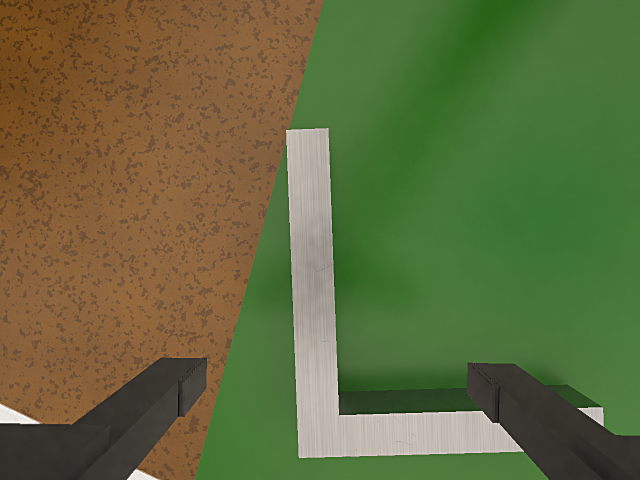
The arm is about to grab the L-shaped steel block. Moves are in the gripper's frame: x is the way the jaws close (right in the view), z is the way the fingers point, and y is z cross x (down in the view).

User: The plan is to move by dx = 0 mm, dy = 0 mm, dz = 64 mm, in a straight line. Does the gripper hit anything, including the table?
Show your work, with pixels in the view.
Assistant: Path of the gripper's tip: (336, 375) to (333, 333)
Height above the table: 88 mm to 24 mm
Nothing is in the way.
Answer: No.
